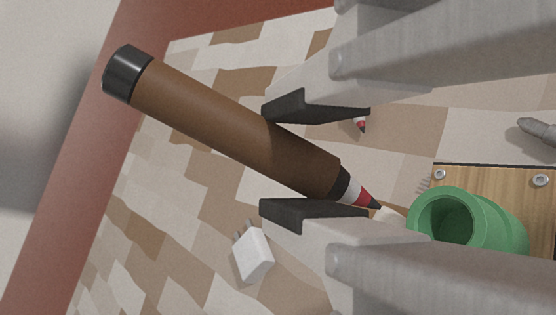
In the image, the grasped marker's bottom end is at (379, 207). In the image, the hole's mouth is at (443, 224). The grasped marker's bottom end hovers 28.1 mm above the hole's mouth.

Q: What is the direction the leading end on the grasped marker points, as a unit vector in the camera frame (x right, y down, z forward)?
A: [0.87, 0.46, 0.17]
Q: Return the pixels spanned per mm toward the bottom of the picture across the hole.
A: 2.6
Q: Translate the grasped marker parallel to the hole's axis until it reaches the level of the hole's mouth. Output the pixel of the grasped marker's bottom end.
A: (416, 222)
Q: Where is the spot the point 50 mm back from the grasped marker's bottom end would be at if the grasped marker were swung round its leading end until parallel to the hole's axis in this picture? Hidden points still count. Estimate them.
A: (283, 169)
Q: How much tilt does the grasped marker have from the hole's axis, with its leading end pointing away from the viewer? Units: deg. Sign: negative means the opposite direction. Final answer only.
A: -30
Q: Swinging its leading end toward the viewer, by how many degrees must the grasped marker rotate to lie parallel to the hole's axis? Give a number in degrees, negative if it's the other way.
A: -30
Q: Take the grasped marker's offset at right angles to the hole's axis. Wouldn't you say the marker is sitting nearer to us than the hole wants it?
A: No
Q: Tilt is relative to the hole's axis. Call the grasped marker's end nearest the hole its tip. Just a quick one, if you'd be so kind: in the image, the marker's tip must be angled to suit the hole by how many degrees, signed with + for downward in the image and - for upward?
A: -5°
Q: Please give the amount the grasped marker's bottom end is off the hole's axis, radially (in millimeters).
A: 10.9 mm
